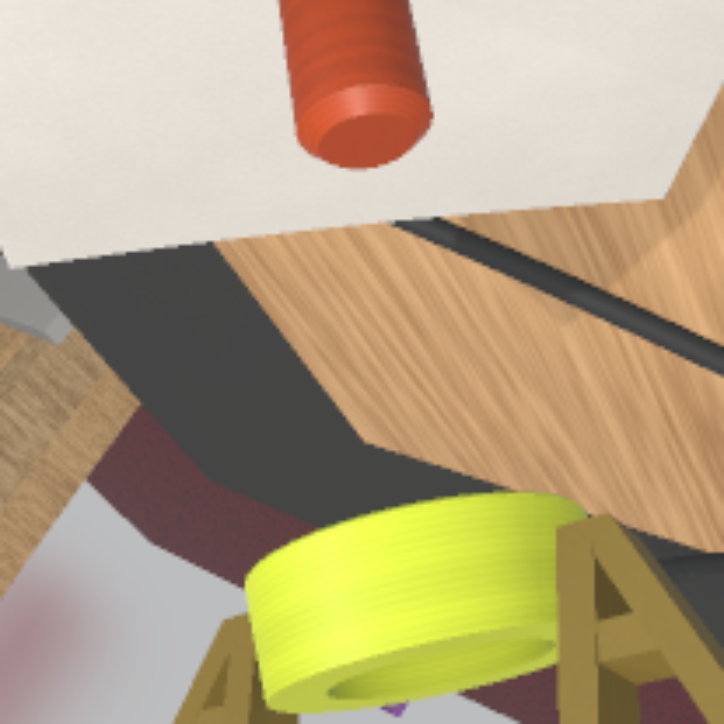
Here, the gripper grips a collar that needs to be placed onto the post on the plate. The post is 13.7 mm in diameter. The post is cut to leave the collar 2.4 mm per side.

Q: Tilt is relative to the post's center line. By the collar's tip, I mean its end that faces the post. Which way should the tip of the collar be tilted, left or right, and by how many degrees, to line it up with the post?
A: Right, 2 degrees
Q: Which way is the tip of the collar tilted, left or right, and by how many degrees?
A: Left, 2 degrees
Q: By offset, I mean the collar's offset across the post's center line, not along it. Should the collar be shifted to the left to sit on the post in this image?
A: No
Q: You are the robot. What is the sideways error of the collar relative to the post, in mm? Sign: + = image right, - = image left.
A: -1.9 mm
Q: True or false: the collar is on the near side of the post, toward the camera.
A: True
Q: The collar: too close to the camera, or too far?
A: Too close
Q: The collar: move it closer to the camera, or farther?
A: Farther
